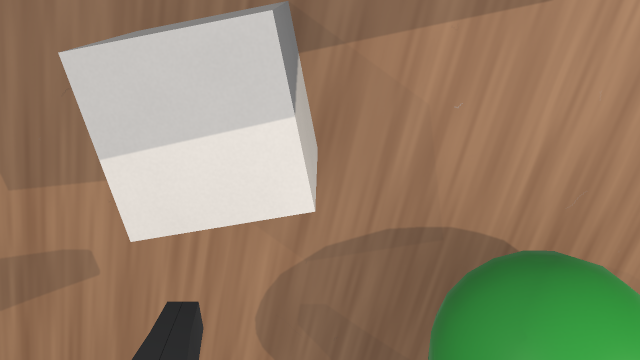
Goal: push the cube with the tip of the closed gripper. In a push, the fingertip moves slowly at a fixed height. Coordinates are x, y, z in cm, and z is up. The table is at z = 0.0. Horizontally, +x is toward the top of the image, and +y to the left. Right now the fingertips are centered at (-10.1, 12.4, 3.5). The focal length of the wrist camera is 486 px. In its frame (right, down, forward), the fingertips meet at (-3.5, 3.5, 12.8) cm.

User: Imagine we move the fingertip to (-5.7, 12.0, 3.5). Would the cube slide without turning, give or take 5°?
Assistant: No
